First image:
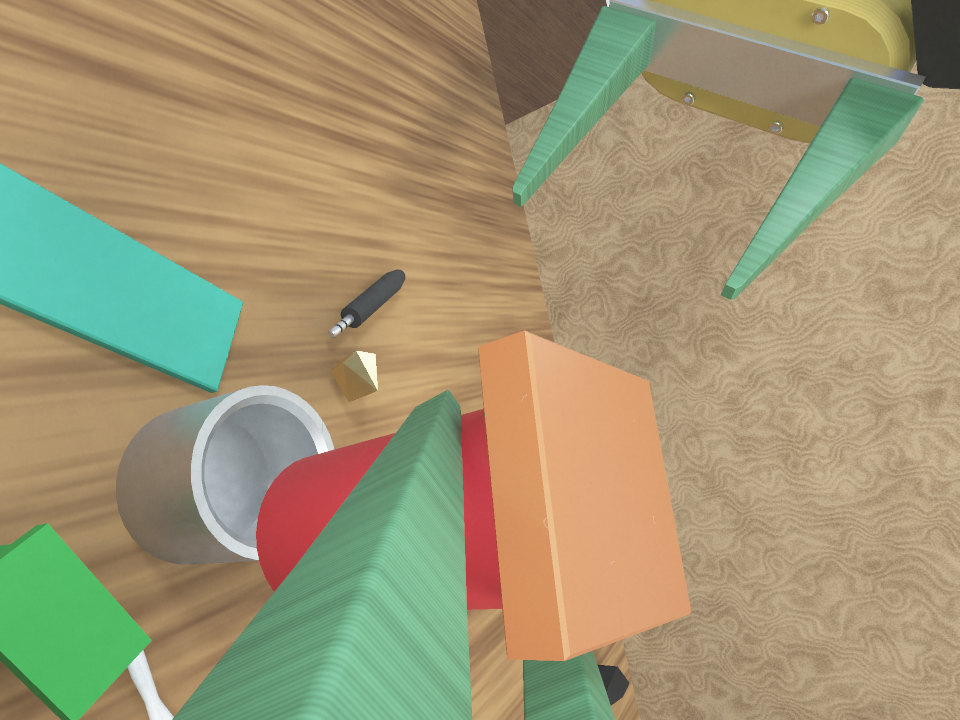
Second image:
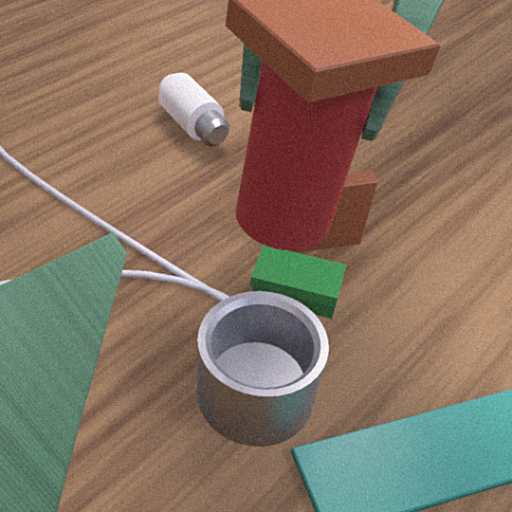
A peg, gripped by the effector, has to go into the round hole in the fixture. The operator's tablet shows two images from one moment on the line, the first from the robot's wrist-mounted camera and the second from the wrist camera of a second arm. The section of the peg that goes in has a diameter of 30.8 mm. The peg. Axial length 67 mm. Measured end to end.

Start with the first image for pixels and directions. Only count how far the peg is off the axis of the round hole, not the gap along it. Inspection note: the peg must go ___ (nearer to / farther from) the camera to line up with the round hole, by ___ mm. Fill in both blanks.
Farther from, 17 mm
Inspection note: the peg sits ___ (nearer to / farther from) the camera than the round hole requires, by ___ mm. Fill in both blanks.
Nearer to, 17 mm
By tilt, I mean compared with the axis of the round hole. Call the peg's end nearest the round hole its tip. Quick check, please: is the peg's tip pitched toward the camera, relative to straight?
No
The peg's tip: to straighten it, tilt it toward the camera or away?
Toward, by 4°.
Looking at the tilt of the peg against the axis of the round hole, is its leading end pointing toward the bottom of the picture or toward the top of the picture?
down
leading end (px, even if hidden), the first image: [319, 532]
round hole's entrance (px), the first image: [272, 469]
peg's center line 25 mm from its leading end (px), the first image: [406, 518]
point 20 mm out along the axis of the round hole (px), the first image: [325, 460]
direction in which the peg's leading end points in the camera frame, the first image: [-0.78, 0.26, 0.57]
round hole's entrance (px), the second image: [263, 340]
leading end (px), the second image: [281, 221]
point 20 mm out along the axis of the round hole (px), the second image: [268, 302]
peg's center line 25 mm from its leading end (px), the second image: [297, 158]
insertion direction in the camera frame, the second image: [-0.02, 0.65, 0.76]
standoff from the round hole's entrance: 35 mm
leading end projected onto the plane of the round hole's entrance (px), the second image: [271, 291]
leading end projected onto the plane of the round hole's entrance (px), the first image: [217, 541]
